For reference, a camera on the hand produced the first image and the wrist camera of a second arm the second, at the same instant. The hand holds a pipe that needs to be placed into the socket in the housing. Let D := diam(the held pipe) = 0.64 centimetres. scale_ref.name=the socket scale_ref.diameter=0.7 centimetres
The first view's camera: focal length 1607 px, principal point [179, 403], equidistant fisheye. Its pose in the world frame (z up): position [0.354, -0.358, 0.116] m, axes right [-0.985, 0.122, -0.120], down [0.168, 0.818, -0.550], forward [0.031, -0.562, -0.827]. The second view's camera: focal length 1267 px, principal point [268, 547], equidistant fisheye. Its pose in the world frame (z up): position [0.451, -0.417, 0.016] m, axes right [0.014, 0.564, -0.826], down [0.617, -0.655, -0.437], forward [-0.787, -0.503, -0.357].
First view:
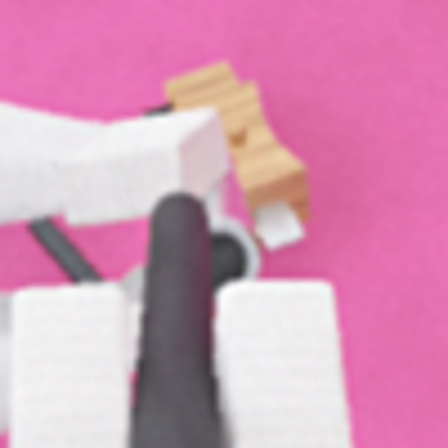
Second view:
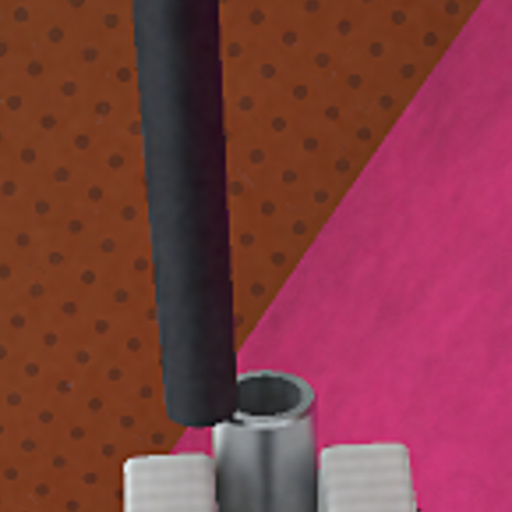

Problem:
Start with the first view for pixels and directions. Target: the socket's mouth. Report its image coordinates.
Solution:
[217, 261]
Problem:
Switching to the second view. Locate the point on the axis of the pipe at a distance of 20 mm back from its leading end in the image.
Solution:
[187, 198]
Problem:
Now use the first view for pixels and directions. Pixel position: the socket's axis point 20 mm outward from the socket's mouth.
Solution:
[227, 316]
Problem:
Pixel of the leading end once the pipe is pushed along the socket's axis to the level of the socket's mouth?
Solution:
[179, 218]
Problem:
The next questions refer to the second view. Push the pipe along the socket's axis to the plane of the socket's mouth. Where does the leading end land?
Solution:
[202, 416]
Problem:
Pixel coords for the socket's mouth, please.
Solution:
[263, 395]
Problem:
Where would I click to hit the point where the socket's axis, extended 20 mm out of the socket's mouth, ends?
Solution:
[257, 188]
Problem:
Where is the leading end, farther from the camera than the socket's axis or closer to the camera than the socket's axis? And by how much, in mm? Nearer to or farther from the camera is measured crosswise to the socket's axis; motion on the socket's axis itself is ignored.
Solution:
3 mm closer
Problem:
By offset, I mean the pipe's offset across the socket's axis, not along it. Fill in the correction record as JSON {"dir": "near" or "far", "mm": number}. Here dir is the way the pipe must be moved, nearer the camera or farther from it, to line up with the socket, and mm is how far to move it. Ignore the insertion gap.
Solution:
{"dir": "far", "mm": 3}
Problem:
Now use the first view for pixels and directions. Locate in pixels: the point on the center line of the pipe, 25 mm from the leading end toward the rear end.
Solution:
[178, 285]
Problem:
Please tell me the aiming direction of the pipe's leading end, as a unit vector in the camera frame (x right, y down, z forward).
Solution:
[0.01, -0.34, 0.94]
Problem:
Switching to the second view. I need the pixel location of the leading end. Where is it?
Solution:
[201, 407]
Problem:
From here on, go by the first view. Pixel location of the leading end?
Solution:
[179, 220]
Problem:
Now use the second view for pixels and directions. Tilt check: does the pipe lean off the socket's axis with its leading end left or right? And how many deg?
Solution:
0 degrees
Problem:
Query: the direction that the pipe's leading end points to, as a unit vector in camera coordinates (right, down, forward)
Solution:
[0.03, 0.77, 0.64]
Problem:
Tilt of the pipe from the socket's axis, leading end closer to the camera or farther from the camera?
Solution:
Farther
